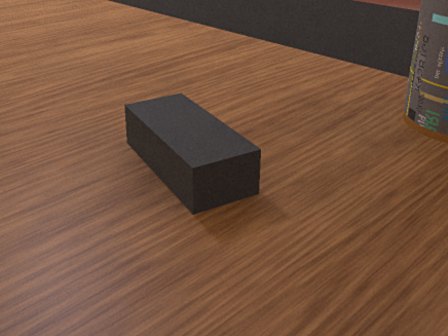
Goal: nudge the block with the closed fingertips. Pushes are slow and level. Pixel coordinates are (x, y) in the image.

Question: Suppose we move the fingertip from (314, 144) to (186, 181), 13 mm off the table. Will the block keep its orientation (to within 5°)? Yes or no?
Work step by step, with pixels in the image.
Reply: In the image, it goes mostly left.
The center of mass is at (186, 145).
The push's line passes below the center of mass.
Pushing left, below the center of mass, turns it clockwise.
Answer: No
